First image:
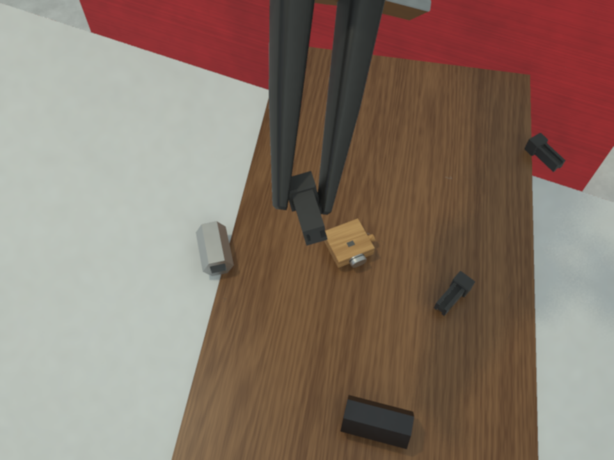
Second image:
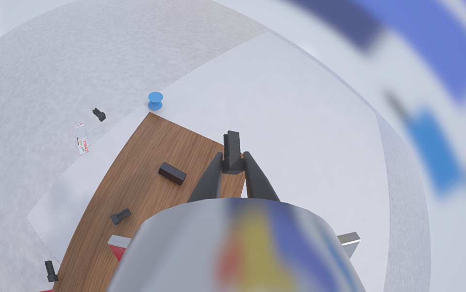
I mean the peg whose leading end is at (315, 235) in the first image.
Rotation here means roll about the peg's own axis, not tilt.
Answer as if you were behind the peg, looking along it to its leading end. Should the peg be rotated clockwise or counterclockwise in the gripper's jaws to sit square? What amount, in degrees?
Counterclockwise, 29°
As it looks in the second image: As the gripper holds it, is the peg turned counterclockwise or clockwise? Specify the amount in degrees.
Clockwise, 29°
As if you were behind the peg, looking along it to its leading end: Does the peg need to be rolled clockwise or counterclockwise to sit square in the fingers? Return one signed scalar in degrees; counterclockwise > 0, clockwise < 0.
29
